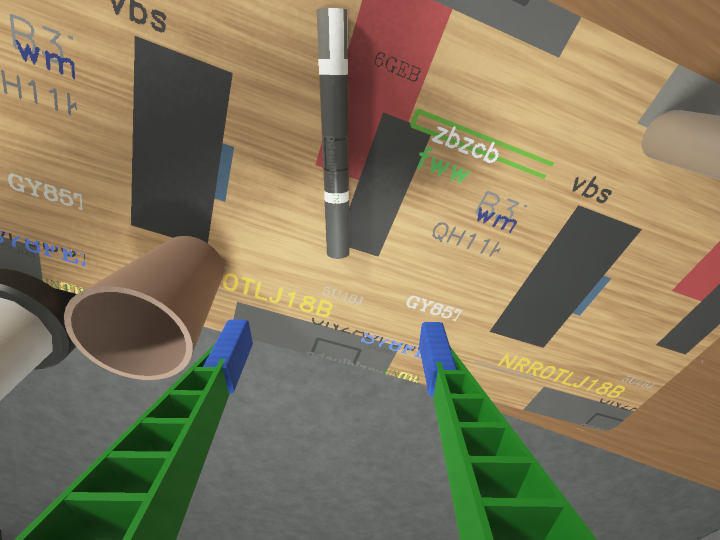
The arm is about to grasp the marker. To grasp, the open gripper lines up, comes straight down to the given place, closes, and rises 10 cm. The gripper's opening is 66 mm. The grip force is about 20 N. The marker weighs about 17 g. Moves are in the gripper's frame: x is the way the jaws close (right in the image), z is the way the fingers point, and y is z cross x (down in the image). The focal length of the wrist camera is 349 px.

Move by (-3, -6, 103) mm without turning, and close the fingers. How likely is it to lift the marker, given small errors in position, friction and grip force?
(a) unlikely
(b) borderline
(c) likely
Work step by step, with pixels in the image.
Open fingertips: (289, 217) and (393, 219)
Their height above the table: 21 mm
Way in: clear.
Between the pads: nothing. They close 5 mm short of it.
Answer: a
